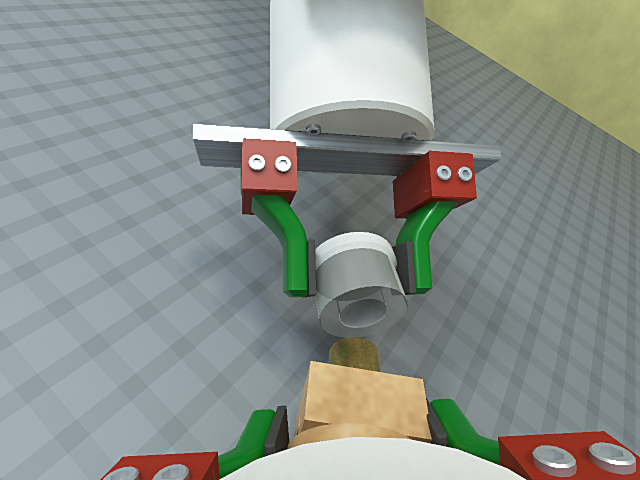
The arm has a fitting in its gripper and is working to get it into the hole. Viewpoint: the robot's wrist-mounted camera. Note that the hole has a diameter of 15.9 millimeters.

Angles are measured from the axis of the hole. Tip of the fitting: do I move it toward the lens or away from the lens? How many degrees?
Toward the lens, 10°

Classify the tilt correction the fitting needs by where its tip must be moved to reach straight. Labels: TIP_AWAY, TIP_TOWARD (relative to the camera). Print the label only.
TIP_TOWARD

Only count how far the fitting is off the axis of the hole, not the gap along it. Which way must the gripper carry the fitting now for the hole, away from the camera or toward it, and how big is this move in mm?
Away from the camera, 1.2 mm.

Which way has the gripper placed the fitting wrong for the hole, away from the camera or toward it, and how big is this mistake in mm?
Toward the camera, 1.2 mm.

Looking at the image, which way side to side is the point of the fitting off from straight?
Right

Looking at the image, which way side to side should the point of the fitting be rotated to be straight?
Left

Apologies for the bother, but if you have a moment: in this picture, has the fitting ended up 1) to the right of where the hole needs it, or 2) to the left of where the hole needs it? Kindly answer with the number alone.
2
